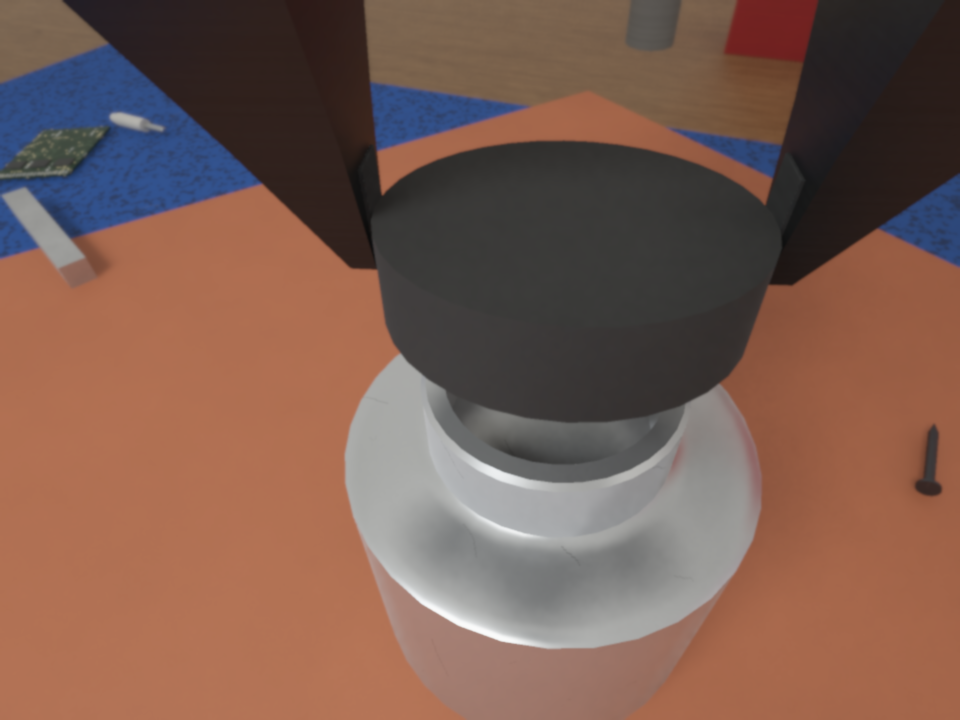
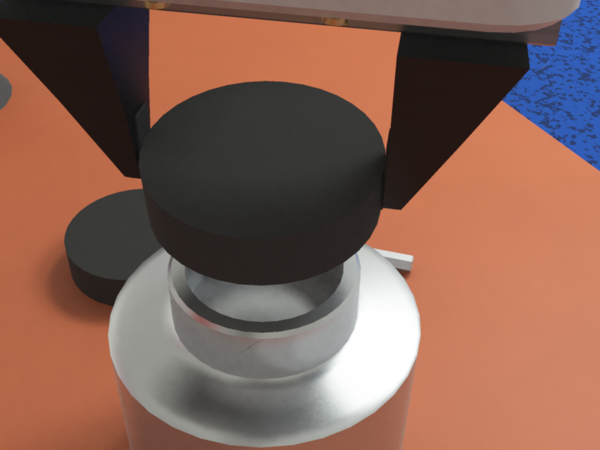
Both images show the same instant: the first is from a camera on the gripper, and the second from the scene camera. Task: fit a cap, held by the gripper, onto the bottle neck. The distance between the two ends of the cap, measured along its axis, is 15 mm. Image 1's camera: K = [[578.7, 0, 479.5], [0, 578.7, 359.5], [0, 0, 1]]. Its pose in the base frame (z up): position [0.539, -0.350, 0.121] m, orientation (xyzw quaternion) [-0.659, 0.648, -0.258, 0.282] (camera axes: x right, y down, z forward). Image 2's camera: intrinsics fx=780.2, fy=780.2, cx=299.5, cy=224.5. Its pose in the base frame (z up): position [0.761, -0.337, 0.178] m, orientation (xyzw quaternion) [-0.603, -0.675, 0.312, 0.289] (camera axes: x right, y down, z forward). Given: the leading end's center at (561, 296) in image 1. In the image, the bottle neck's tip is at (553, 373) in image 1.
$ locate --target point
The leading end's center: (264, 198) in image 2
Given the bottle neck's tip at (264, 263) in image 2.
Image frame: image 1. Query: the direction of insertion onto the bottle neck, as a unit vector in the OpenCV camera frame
[0.03, 0.71, 0.71]
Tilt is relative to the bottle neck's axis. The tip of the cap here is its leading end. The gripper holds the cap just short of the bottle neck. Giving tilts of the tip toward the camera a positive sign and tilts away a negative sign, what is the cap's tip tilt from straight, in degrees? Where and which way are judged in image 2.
-5°
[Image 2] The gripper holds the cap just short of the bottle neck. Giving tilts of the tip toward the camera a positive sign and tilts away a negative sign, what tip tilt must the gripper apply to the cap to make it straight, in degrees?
+5°
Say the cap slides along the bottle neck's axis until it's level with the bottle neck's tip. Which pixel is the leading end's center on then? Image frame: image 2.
(266, 258)
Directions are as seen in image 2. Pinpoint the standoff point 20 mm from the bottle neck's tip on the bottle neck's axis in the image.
(263, 202)
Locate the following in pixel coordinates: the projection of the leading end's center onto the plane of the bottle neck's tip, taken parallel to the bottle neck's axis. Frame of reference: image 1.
(553, 380)
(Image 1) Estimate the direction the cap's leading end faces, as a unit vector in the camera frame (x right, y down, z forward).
[0.02, 0.77, 0.64]
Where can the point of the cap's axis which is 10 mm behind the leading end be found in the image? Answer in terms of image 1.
(566, 239)
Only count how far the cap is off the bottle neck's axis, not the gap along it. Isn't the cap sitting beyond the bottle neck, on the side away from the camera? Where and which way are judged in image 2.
Yes
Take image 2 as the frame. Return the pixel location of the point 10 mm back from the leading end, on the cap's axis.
(263, 167)
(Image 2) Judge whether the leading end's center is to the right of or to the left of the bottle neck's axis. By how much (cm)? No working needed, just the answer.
right, 0.04 cm
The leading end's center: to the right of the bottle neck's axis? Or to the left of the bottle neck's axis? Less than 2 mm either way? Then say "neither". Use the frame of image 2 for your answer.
neither
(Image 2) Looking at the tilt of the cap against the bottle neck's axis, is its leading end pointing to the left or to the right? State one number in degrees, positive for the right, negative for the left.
1
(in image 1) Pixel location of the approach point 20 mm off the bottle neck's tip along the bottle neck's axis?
(561, 287)
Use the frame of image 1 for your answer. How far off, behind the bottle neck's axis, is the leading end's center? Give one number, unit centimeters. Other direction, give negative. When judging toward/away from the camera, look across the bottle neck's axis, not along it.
-0.19
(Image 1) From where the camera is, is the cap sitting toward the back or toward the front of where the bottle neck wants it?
front
